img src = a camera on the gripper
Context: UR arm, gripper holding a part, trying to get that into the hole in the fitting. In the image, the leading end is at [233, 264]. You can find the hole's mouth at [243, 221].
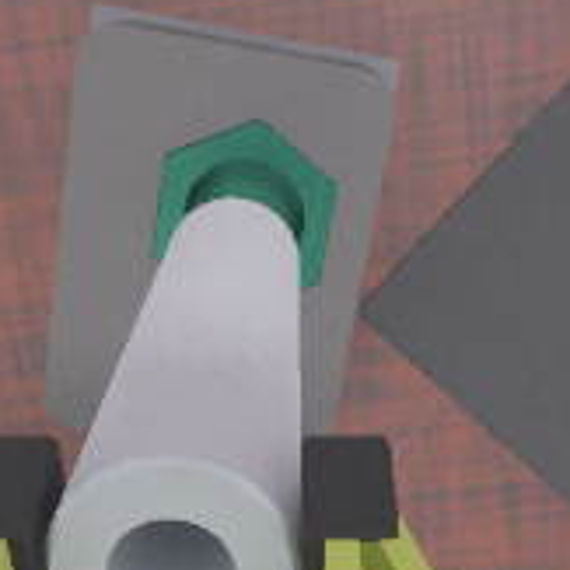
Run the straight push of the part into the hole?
Yes. It's lined up and straight, so guide it straight in.

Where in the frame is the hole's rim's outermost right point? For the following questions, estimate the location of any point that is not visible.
[304, 220]

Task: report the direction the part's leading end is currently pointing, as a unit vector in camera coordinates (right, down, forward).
[0.00, -0.42, 0.91]

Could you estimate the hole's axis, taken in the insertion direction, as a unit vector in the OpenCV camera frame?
[-0.01, -0.39, 0.92]

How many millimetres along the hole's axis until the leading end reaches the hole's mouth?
Hard to tell from nearly end-on: probably 29 to 58 mm. A look from the side would help.

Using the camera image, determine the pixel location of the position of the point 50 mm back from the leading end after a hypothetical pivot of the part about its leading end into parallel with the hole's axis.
[220, 334]

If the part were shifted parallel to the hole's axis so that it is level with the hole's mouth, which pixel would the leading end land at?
[241, 223]
